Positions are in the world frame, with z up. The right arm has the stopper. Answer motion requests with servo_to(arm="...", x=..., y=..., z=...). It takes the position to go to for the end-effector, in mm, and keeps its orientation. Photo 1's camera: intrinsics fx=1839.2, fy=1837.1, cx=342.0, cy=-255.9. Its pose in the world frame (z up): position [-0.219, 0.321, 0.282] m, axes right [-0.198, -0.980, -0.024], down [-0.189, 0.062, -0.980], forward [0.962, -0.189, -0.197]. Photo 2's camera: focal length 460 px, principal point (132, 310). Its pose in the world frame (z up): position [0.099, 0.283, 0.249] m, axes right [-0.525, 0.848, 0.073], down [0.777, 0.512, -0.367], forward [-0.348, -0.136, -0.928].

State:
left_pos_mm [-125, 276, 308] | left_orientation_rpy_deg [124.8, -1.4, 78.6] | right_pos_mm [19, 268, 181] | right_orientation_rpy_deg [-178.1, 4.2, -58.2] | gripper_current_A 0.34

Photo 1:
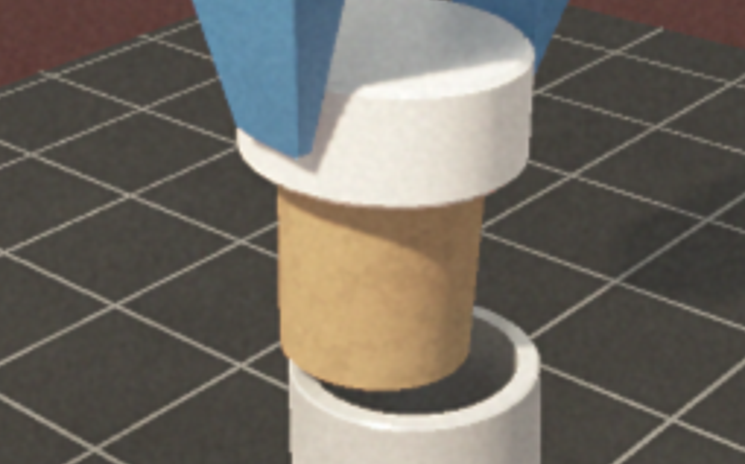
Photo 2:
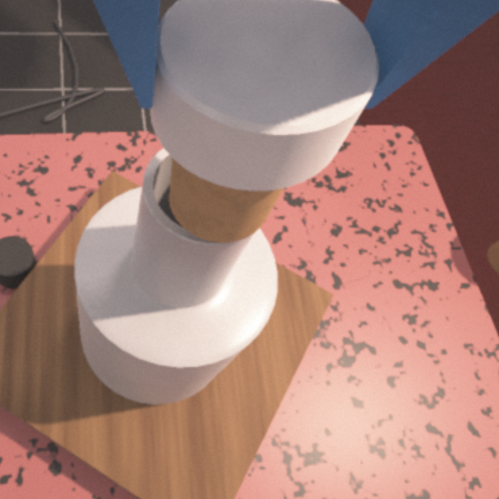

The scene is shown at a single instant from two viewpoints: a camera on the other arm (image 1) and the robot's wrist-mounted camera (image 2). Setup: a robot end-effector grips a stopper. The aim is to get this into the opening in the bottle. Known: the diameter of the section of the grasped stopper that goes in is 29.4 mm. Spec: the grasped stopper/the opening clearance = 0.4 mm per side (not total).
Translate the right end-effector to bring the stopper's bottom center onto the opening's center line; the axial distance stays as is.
servo_to(arm="right", x=16, y=263, z=181)
